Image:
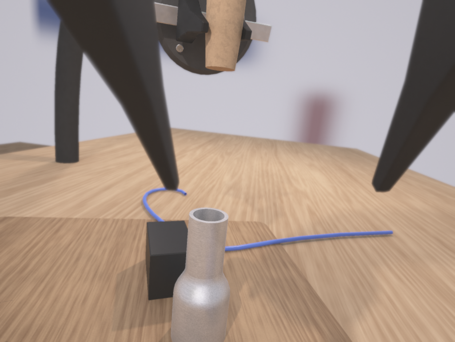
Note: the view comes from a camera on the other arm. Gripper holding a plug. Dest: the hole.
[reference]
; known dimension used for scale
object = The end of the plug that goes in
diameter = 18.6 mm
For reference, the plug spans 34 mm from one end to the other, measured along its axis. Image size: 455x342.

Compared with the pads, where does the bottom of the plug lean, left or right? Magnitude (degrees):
0°
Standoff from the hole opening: 82 mm
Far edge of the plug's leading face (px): [220, 70]
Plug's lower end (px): [220, 68]
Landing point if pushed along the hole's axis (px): [207, 215]
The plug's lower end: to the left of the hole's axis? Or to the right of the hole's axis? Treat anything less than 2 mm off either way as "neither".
neither
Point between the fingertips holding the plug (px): [227, 31]
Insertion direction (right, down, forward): [-0.10, 0.97, 0.22]
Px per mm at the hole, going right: 1.7
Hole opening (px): [208, 214]
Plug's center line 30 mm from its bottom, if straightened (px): [225, 5]
